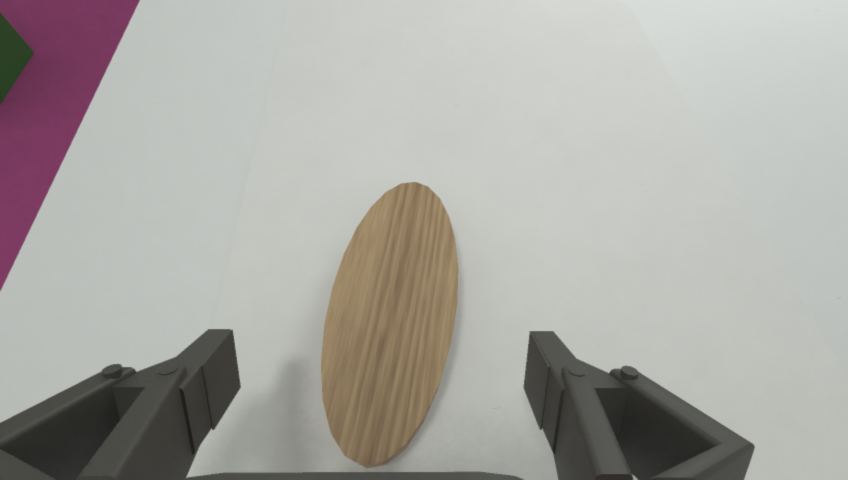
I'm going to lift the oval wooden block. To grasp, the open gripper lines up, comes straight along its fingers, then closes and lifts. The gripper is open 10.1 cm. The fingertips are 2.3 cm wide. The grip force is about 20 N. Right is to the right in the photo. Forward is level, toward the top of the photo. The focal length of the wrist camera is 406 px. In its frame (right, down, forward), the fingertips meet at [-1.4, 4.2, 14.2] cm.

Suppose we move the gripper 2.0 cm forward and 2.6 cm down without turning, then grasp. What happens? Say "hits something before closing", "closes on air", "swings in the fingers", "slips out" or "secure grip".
secure grip

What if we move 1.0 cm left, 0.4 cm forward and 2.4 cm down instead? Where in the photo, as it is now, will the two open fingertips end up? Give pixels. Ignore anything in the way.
[236, 365] and [487, 366]

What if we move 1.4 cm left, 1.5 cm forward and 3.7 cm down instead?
[244, 349] and [471, 350]

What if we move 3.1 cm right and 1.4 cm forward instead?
[331, 320] and [602, 322]
